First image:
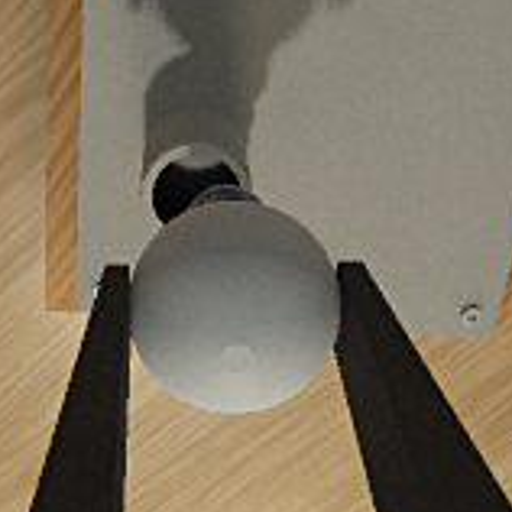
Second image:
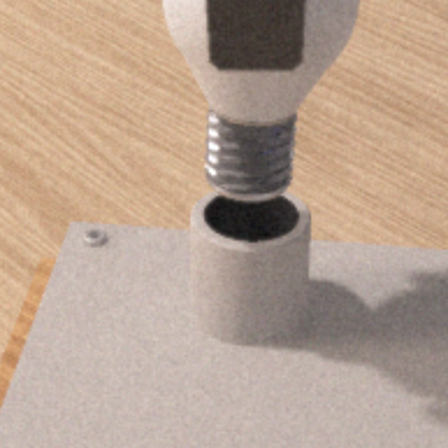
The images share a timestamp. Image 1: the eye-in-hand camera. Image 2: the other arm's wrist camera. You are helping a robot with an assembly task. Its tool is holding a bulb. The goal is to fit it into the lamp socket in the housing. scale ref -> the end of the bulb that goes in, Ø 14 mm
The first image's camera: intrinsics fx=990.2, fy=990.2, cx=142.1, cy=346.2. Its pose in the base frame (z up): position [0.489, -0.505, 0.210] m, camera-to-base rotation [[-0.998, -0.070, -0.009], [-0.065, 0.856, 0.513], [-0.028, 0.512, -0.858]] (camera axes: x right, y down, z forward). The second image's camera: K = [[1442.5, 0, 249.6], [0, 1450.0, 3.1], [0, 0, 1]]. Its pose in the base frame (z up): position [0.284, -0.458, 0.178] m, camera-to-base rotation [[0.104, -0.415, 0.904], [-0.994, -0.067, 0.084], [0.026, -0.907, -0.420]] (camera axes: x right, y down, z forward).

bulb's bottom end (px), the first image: (226, 222)
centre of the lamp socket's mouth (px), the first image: (196, 196)
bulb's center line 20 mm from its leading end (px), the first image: (230, 273)
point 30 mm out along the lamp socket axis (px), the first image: (200, 275)
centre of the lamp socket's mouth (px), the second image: (251, 214)
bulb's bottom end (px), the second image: (248, 179)
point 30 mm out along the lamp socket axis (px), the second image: (256, 47)
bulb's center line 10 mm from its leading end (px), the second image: (252, 123)
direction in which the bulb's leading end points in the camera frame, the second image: [-0.06, 0.91, 0.40]
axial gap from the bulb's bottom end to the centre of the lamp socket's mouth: 0.009 m
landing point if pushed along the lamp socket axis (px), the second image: (246, 231)
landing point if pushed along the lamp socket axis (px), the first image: (224, 200)

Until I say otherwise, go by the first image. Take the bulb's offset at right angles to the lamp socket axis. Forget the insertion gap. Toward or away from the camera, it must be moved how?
Toward the camera

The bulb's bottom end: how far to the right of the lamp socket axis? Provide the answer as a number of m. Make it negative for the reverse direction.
0.005

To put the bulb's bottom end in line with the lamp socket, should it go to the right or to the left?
left

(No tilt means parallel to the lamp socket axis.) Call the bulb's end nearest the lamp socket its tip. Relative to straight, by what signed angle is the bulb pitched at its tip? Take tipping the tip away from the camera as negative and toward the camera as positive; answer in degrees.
-2.2°

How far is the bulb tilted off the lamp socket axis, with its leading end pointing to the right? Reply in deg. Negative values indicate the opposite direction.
0.8

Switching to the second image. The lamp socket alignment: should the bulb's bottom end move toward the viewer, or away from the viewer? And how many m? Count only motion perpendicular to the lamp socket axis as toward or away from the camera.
away, 0.005 m
